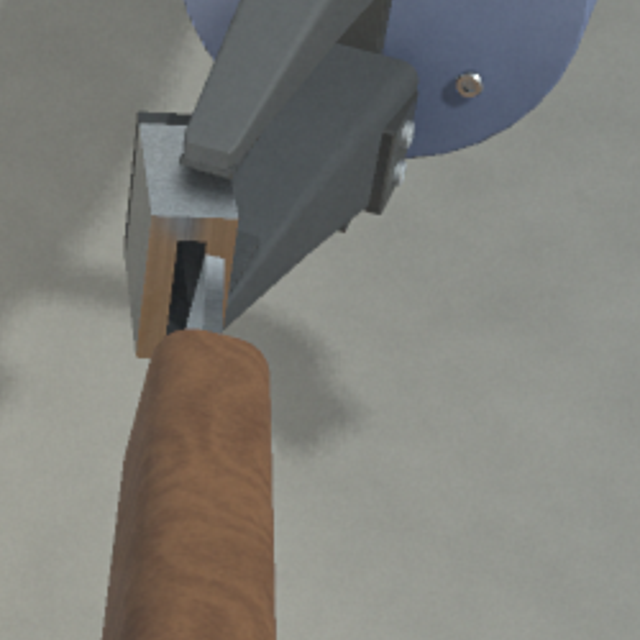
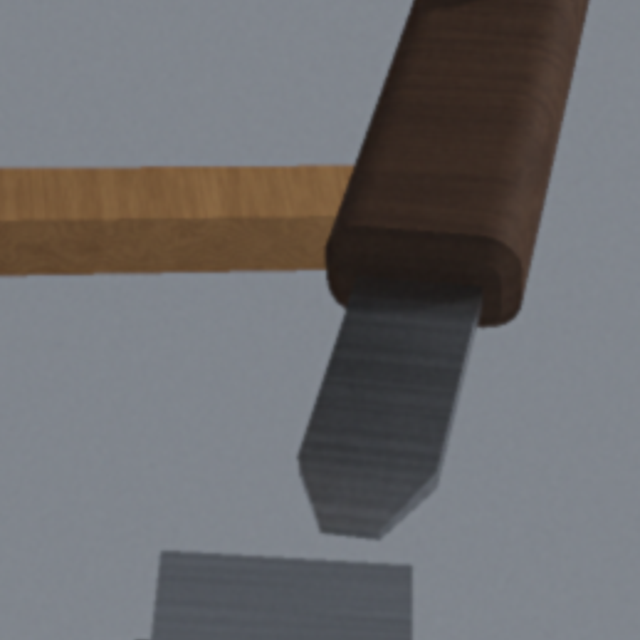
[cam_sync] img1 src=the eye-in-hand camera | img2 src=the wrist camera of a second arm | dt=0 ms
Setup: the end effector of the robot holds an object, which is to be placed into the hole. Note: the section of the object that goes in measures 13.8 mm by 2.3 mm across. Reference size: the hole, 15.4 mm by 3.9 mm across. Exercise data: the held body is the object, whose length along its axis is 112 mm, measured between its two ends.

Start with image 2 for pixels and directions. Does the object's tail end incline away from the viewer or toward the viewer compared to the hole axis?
away
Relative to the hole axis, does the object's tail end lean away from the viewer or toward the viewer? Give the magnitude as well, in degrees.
away, 8°
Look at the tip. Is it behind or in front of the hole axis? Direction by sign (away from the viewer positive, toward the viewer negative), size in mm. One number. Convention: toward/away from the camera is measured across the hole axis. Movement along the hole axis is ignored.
-0.9
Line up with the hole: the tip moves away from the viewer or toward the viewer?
away
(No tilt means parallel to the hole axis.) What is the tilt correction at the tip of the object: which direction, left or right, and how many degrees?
Right, 11°
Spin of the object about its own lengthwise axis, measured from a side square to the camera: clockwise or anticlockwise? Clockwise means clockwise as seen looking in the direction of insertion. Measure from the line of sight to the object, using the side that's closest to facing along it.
clockwise
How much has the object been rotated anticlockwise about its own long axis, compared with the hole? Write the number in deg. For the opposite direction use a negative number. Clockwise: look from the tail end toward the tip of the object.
-8
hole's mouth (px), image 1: (186, 289)
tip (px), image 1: (203, 281)
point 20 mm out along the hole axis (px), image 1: (200, 385)
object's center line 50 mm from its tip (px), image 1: (192, 475)
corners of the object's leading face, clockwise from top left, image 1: (204, 259), (213, 261), (201, 302), (193, 300)
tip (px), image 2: (349, 532)
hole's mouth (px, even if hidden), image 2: (284, 590)
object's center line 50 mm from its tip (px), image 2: (441, 212)
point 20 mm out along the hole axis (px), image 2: (294, 417)
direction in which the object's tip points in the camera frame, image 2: [-0.23, 0.64, -0.74]
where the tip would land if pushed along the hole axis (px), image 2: (347, 588)
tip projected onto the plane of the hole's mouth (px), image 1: (198, 253)
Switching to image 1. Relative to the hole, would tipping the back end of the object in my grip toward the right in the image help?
Yes
